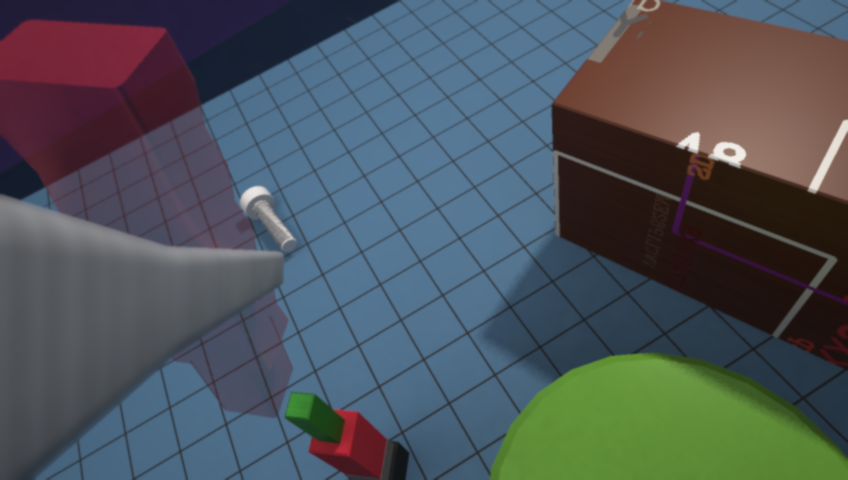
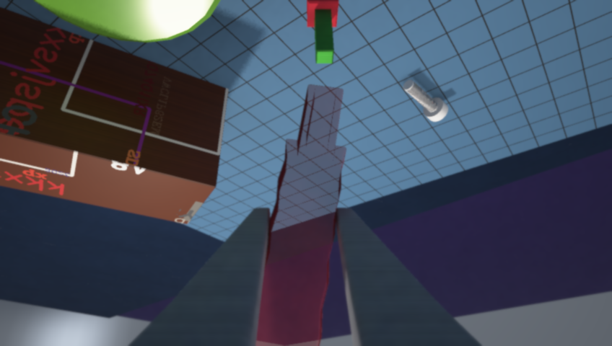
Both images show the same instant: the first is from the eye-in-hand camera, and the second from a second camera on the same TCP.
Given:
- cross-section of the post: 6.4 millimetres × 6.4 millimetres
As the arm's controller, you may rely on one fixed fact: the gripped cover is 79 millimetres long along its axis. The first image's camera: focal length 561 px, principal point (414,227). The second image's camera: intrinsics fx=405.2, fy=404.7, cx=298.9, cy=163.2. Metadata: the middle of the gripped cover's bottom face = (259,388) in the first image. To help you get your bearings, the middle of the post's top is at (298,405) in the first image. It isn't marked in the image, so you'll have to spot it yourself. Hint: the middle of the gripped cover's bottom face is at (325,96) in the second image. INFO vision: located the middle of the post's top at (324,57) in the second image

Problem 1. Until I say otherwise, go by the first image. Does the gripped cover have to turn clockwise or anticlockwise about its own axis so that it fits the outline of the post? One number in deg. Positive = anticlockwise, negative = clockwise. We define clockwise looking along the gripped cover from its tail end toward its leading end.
0
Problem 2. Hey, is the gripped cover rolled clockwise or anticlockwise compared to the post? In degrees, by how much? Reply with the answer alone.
0°
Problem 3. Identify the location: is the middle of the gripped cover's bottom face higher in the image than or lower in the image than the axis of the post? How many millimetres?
2.8 mm lower
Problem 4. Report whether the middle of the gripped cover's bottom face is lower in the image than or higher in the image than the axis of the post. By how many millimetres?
2.8 mm lower
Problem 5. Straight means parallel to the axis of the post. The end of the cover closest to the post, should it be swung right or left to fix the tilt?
It should be swung right.
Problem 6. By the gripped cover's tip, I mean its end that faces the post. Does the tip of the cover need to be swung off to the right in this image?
Yes.
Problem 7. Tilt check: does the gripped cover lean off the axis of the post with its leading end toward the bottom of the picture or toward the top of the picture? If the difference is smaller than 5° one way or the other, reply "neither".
down
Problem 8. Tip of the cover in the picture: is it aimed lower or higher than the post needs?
lower
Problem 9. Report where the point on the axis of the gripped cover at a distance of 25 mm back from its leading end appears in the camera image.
(224,326)
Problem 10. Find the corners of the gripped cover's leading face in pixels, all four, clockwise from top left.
(243,359), (294,366), (277,419), (223,410)
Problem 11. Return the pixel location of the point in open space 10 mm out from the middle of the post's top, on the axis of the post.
(282,392)
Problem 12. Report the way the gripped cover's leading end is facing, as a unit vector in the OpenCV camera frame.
[0.03, 0.65, 0.76]
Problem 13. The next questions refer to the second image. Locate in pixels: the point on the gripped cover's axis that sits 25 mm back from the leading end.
(313,163)
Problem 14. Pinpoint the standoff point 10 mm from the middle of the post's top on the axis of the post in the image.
(325,77)
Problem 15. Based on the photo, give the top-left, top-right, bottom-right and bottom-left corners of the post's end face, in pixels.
(317,51), (332,51), (331,63), (316,63)
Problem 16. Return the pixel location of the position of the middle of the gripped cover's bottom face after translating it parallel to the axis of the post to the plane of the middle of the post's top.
(322,51)
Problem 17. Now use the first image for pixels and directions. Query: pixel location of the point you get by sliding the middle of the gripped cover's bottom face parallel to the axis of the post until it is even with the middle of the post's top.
(299,416)
